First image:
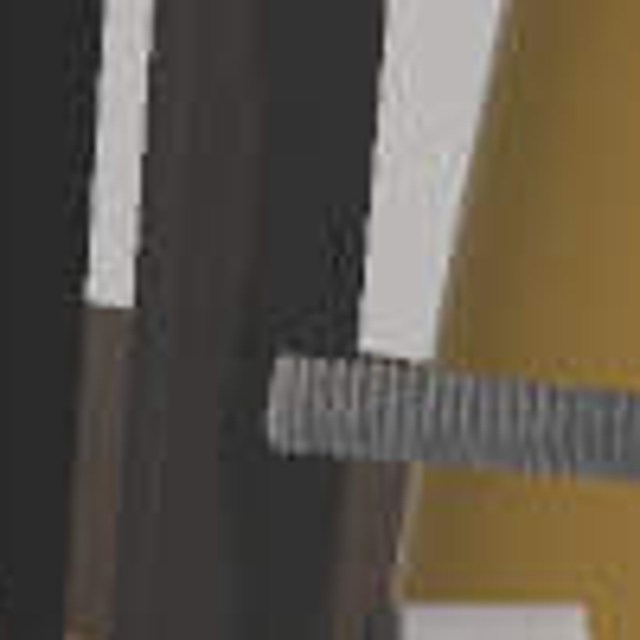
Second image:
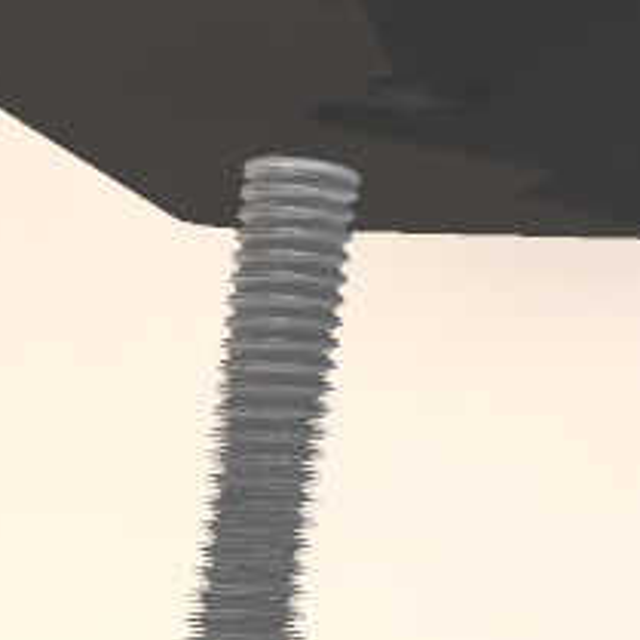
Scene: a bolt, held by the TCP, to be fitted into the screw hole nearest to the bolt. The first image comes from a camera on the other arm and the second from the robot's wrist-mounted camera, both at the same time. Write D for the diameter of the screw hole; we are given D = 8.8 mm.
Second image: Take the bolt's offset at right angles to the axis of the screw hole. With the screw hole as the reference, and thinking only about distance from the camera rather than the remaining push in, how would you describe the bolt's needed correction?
Closer to the camera
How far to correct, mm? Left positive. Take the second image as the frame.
-8 mm
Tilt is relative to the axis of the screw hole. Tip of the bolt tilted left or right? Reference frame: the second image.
Right
